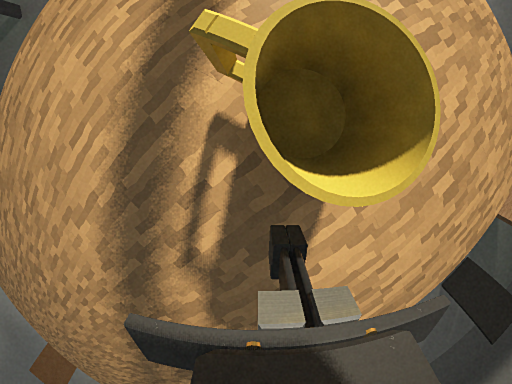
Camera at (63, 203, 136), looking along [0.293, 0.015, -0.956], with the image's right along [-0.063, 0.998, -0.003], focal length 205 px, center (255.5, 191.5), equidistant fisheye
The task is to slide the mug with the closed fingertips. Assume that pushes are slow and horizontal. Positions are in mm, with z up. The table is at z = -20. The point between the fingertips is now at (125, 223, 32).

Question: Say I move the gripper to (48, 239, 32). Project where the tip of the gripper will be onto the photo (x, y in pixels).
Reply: (327, 109)

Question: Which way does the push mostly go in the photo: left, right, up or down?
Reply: up

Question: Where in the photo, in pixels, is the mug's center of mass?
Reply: (308, 101)

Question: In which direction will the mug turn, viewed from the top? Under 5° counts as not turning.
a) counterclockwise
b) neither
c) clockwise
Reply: a

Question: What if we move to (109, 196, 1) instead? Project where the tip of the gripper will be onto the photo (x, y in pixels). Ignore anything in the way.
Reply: (242, 197)

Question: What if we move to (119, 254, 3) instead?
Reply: (321, 216)
